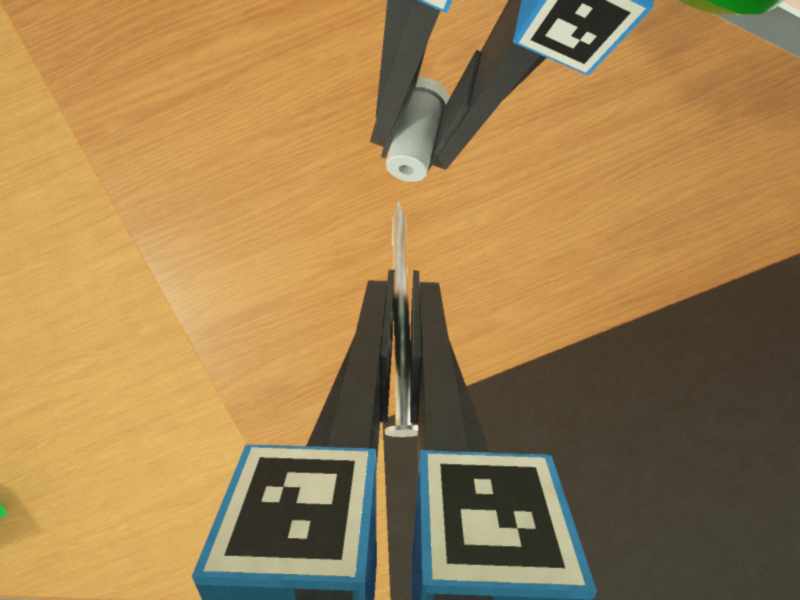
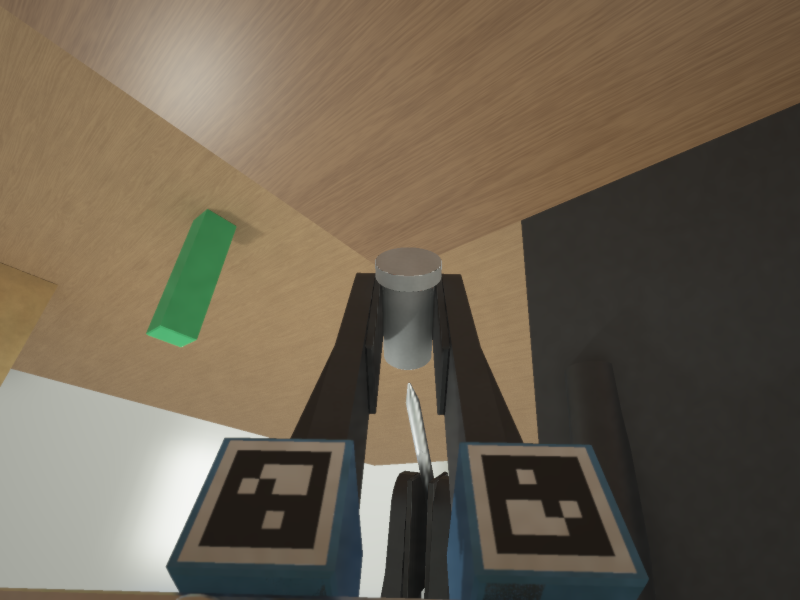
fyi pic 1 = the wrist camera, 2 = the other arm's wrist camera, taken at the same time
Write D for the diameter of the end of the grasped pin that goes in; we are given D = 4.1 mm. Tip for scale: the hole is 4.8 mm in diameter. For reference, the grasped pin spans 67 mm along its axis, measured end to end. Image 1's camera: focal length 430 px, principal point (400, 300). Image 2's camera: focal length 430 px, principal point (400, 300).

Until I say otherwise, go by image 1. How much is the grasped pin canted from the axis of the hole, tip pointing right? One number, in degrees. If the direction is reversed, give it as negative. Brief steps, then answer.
Tip at (398, 203)
50 mm back along its center line: (402, 361)
If it were straight, that would be at (358, 365)
The difference has a component of 40.9 px right
At about 3.88 px/mm, that's 40.9 / 3.88 = 10.5 mm
Its back end leans asin(10.5 / 50) = 12° that way, so its tip points left
Answer: -12
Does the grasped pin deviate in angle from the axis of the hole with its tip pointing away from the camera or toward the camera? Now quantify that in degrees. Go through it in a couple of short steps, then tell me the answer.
If it were straight, the grasped pin would be seen about 61° from end-on
It's seen about 50° from end-on
Its back end leans 61 - 50 = 11° toward the camera, so its tip points away from the camera
Answer: 11 degrees away
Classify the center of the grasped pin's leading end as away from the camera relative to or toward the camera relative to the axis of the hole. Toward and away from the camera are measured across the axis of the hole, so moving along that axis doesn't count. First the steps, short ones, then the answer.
Image 1: tip at (398, 203), hole at (406, 170)
Image 2: tip at (408, 382), hole at (407, 355)
Let g be the gap along the axis, d the offset away from image 1's camera, and s the offset to the right in image 1
s ≈ 0.2 mm
In image 1 it looks 9.8 mm out along the axis: 0.83 g + 0.55 d = 9.8
In image 2 it looks 7.7 mm out along the axis: 0.79 g - 0.61 d + 0.09 s = 7.7
Solving: g = 10.8 mm, d = 1.5 mm
Answer: away
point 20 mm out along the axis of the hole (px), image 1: (391, 227)
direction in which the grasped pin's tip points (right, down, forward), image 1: [-0.02, -0.89, 0.46]
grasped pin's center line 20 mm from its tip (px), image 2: (420, 441)
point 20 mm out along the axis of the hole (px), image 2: (407, 409)
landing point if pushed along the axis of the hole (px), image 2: (409, 352)
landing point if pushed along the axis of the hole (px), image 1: (406, 172)
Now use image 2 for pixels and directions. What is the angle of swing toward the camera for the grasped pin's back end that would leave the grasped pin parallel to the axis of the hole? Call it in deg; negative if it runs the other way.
-13
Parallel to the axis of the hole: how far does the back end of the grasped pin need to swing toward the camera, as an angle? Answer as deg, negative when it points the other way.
-13
